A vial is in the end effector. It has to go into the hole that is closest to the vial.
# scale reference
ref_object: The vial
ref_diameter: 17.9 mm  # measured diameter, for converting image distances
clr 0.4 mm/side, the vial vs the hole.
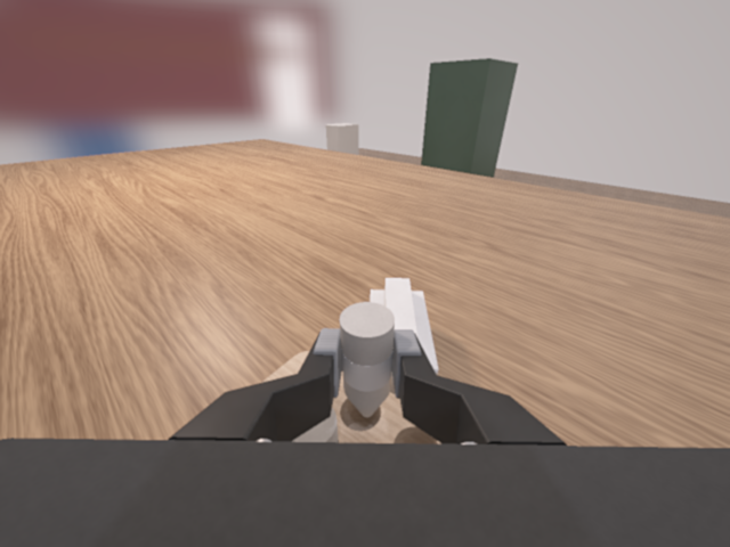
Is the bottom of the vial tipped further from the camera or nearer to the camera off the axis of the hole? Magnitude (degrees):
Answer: 0.0°
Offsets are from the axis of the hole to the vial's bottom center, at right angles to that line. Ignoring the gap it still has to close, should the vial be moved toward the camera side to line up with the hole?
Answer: No
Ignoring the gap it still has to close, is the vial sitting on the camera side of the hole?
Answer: Yes
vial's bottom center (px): [367, 412]
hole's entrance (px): [360, 411]
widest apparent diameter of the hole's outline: 41 px
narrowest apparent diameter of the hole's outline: 37 px
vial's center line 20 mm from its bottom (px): [367, 378]
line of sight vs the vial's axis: 34.6°
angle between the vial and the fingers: 73.5°
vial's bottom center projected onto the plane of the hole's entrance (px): [366, 430]
